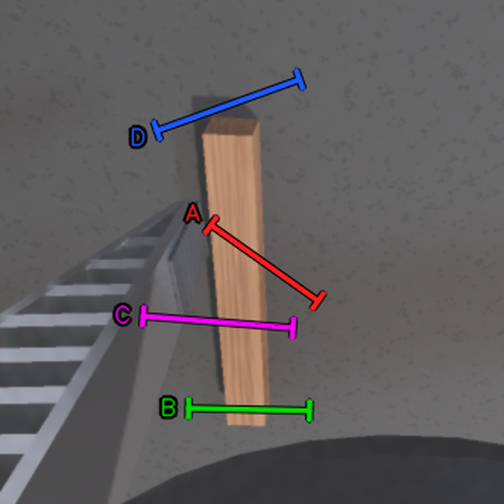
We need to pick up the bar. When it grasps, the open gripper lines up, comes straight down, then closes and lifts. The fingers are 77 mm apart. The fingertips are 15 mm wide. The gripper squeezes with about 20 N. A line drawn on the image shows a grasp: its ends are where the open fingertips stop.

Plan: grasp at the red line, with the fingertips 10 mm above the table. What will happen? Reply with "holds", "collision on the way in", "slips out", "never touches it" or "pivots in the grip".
collision on the way in
